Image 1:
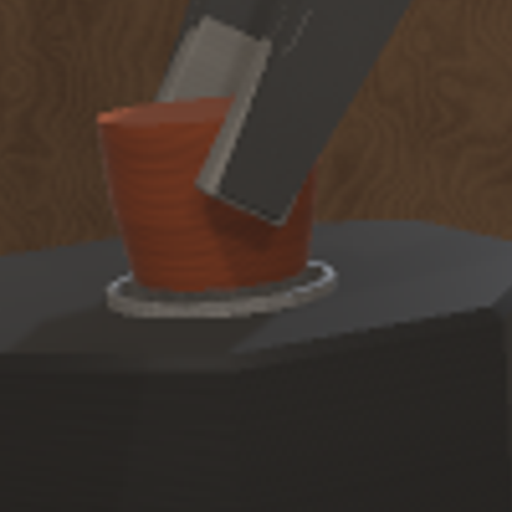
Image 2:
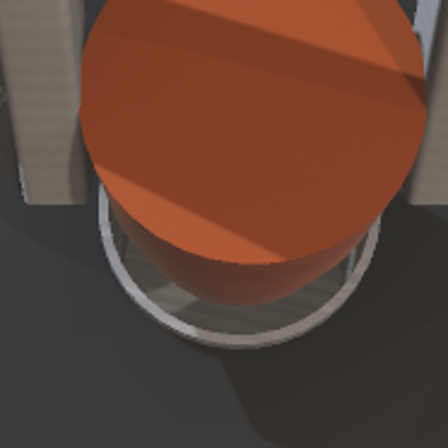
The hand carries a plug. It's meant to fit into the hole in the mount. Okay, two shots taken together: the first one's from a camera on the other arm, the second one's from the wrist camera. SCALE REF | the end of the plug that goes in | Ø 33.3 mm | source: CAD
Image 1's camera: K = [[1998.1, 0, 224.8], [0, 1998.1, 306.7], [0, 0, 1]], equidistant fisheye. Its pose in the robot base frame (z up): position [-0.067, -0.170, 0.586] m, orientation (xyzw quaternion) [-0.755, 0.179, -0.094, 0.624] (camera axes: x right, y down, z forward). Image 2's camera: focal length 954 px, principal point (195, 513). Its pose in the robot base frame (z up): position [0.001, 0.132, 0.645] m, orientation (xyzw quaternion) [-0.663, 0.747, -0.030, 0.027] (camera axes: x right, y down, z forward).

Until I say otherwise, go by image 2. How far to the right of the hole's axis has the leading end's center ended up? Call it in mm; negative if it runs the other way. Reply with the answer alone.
0.0
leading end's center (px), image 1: (220, 272)
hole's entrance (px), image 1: (220, 280)
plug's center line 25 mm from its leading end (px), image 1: (208, 117)
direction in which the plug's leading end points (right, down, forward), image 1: [0.08, 0.98, 0.20]
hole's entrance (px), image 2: (239, 205)
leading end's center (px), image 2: (240, 200)
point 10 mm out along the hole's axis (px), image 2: (243, 171)
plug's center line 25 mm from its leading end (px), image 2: (251, 99)
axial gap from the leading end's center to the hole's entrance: 1.3 mm
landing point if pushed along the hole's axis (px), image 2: (239, 204)
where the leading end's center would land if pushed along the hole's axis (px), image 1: (221, 280)
